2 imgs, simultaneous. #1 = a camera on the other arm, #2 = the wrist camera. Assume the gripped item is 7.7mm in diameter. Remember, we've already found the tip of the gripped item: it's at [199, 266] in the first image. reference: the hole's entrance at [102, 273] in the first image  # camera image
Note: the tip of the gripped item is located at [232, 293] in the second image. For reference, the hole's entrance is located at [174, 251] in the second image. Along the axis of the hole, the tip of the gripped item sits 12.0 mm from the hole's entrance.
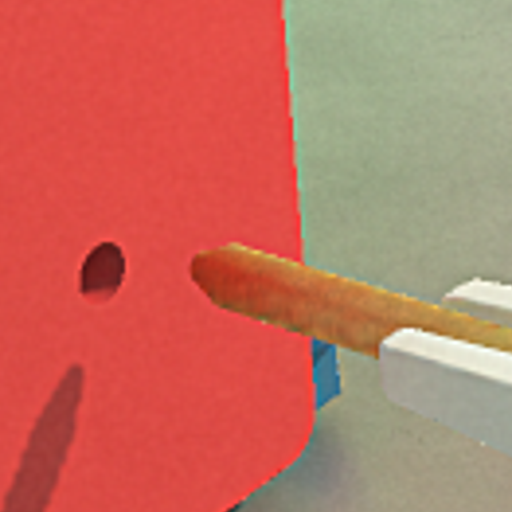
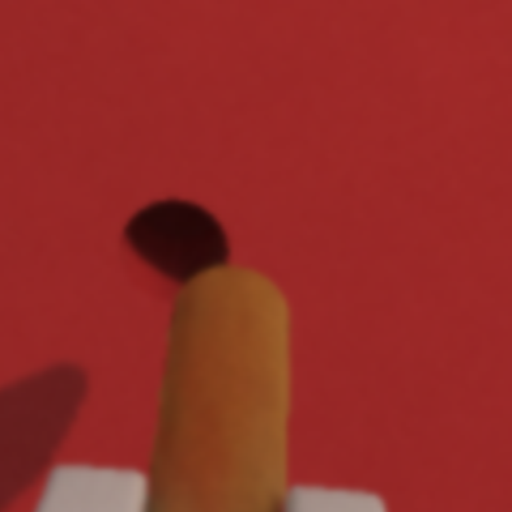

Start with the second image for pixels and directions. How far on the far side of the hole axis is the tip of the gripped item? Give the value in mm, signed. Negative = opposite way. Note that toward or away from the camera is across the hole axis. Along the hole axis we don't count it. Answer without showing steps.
-2.3

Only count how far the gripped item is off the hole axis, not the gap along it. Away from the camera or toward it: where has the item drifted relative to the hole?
Toward it
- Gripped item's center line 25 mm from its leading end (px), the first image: [367, 320]
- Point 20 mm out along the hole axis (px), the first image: [229, 315]
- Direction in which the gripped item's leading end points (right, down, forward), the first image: [-0.79, -0.27, 0.56]
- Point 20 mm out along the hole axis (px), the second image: [156, 369]
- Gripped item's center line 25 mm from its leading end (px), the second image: [218, 466]
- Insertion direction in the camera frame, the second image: [0.06, -0.23, 0.97]
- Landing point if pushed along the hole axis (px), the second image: [237, 227]
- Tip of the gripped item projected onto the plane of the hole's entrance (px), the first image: [124, 242]

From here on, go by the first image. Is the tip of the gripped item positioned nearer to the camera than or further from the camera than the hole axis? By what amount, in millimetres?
Further, 2.2 mm

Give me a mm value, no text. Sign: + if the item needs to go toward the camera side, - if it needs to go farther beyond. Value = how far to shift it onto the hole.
2.2
